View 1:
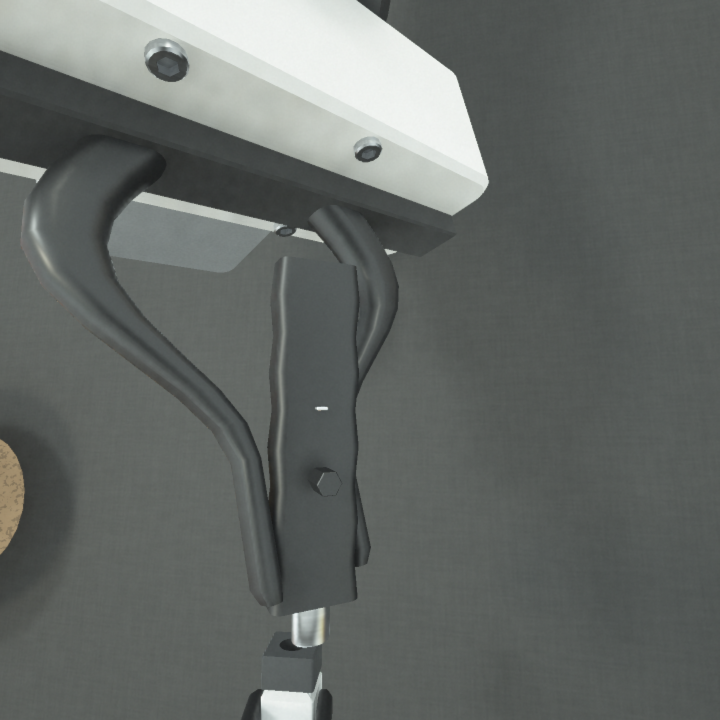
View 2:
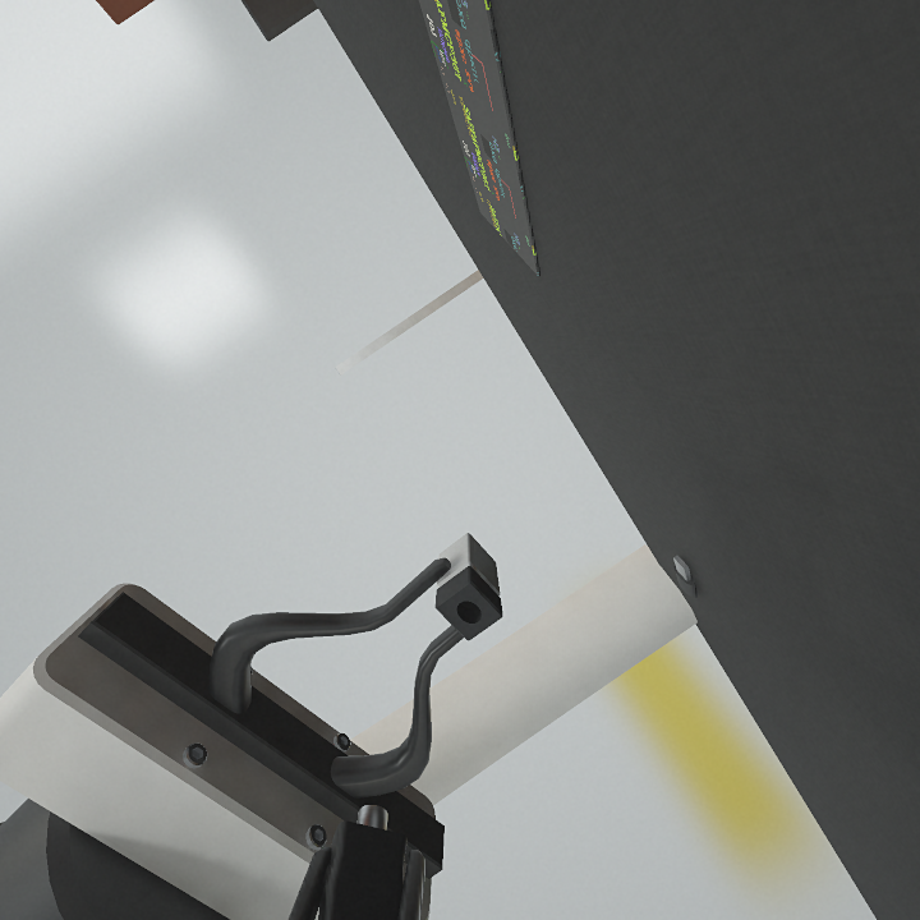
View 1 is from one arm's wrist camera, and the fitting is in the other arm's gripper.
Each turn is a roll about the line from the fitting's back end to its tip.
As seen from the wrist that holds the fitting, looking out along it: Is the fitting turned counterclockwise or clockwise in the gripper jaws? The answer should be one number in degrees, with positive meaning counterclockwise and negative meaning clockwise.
-19

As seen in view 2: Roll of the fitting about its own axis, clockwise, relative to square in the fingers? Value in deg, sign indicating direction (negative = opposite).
19

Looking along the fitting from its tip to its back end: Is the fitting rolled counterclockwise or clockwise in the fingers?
Counterclockwise

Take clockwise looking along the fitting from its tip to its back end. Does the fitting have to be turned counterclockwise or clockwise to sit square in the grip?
Clockwise

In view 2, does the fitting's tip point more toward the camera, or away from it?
Away
